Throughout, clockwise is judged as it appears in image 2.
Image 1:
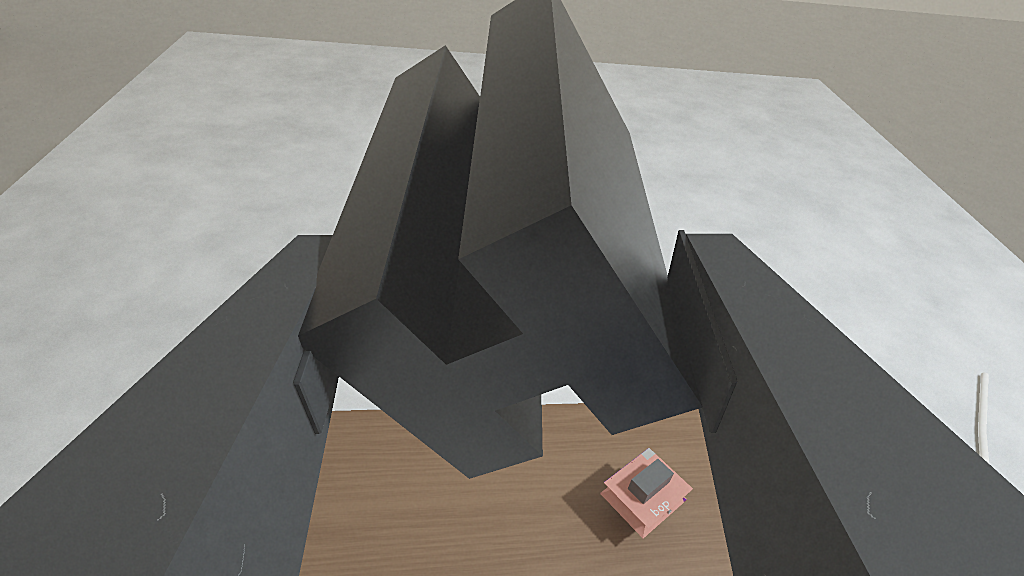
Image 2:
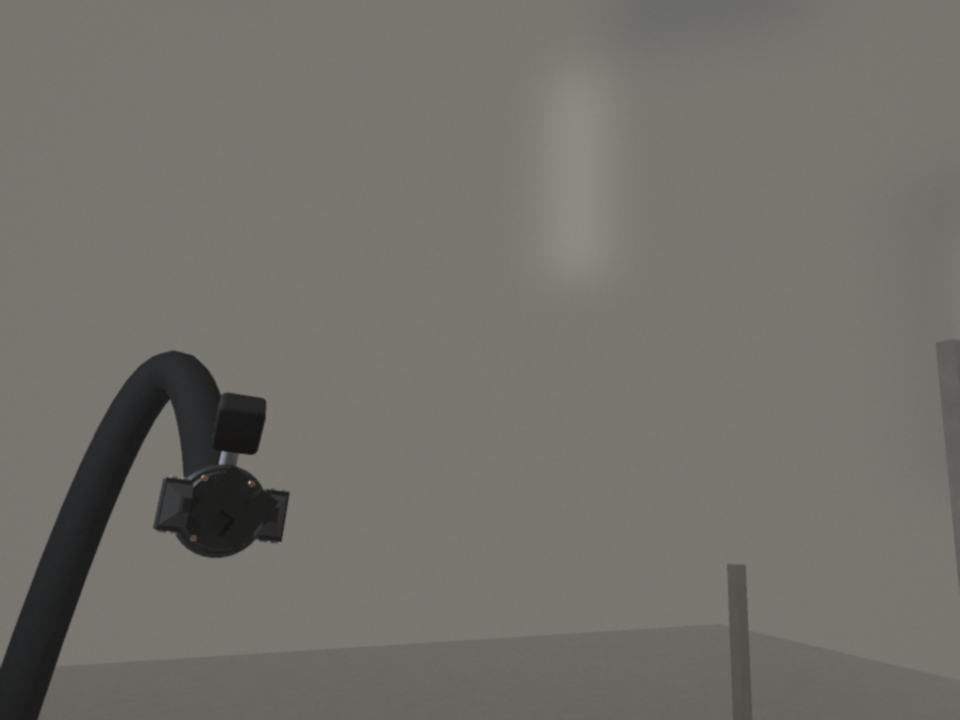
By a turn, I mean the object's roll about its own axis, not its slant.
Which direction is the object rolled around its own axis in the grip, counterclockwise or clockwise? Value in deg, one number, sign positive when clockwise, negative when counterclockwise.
+31
